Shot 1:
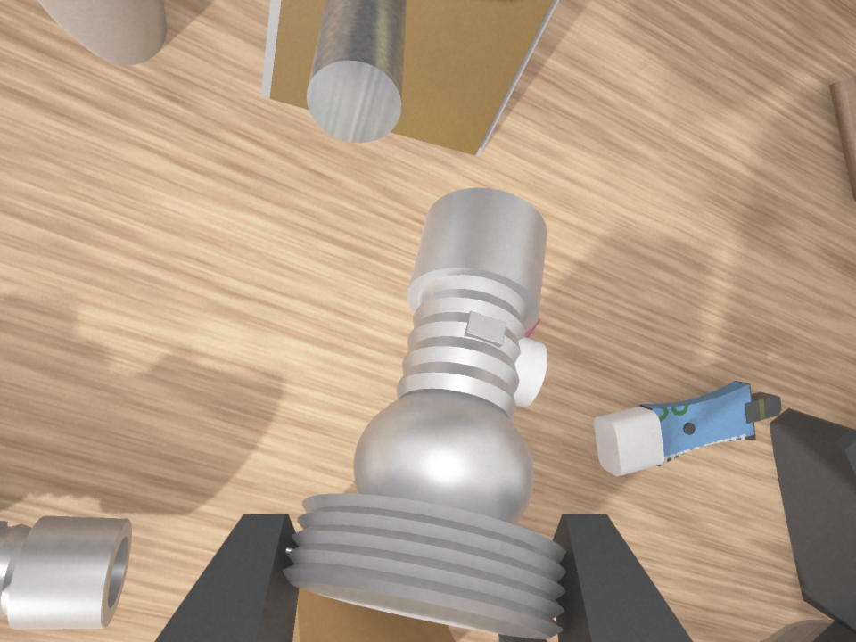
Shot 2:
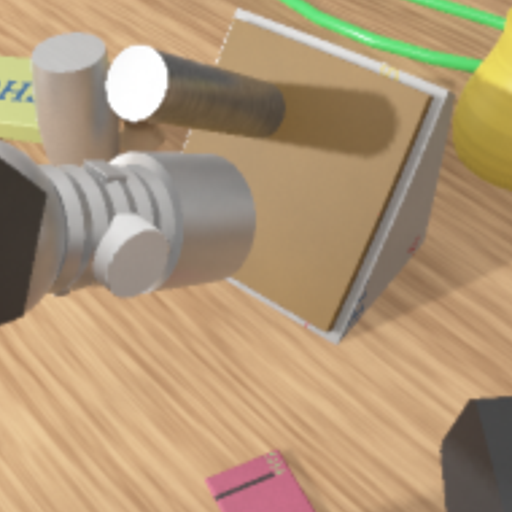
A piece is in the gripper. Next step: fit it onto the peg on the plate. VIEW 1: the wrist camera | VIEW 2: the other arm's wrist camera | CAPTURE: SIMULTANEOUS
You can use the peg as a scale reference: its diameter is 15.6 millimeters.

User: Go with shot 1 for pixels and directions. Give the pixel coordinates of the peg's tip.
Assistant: (354, 104)

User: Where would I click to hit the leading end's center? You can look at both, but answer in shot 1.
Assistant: (485, 230)

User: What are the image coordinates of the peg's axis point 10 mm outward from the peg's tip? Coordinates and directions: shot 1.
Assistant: (349, 143)

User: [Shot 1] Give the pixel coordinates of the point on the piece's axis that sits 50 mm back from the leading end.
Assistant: (441, 479)

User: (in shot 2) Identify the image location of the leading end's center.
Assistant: (207, 218)

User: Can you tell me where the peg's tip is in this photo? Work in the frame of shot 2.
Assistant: (135, 82)

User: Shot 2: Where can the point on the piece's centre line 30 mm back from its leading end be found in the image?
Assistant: (78, 226)

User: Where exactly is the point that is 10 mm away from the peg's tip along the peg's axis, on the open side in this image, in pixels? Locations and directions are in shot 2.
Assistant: (104, 75)

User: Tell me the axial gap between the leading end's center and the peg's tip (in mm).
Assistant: 4.4 mm

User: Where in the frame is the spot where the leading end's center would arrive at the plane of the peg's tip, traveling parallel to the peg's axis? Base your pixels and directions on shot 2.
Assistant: (219, 217)

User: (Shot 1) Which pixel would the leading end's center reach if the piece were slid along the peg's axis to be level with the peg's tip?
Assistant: (484, 214)

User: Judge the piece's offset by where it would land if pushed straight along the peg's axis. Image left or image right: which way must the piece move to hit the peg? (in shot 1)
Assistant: Image left

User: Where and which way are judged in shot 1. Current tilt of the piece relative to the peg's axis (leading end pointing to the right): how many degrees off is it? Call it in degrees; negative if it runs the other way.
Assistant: 10

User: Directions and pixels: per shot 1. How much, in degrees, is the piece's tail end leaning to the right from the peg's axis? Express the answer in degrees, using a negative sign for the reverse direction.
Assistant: -10

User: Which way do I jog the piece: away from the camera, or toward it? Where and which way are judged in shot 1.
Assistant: toward

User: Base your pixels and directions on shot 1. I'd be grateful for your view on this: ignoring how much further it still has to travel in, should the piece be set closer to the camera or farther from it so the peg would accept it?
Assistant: closer

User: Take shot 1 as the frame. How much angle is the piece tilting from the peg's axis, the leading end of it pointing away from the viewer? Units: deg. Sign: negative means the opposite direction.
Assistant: -4
